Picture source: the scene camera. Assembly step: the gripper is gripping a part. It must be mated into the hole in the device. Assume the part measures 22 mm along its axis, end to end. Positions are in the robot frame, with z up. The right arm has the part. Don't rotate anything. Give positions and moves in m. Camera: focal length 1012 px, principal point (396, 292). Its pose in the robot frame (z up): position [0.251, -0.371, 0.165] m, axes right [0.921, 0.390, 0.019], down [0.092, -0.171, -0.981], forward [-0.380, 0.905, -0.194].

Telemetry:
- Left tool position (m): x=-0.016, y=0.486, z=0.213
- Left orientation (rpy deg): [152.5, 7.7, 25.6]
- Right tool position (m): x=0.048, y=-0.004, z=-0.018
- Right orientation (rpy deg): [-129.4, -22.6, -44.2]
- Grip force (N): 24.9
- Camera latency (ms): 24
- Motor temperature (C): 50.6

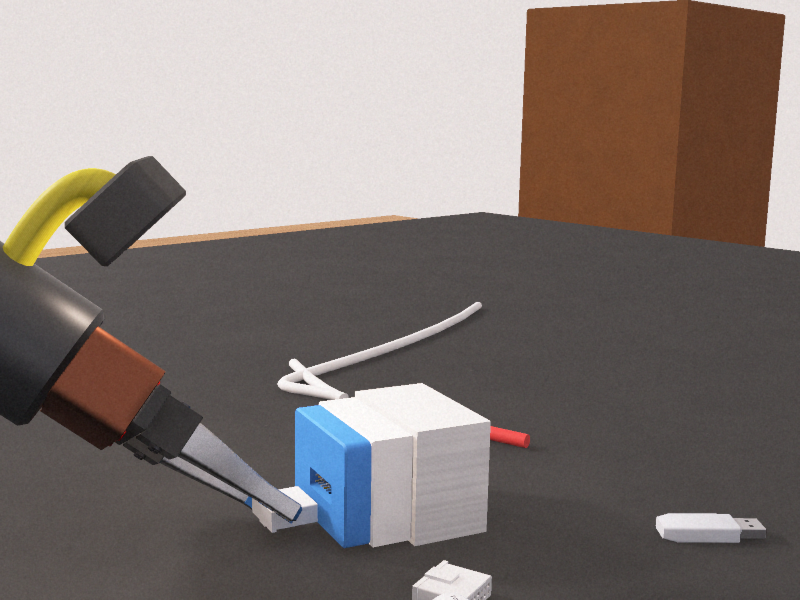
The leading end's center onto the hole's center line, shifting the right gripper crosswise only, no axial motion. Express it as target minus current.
x=0.005, y=-0.004, z=0.010
